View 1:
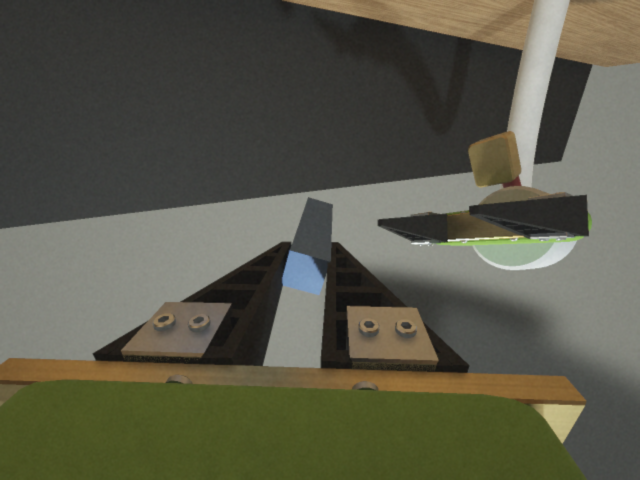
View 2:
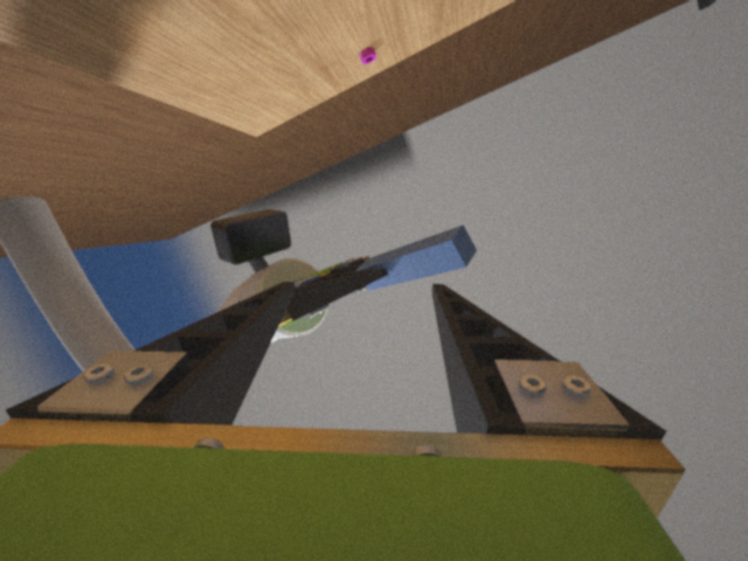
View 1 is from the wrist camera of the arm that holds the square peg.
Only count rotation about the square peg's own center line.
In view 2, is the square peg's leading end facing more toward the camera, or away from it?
Toward
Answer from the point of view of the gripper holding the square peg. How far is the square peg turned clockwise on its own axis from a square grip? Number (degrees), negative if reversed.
16.3
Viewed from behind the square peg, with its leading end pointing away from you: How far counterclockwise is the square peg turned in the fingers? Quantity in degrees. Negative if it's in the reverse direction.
-16.3
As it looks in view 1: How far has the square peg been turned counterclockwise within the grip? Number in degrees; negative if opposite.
-16.3
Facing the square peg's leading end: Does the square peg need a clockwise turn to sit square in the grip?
Yes
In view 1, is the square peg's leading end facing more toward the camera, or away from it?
Away
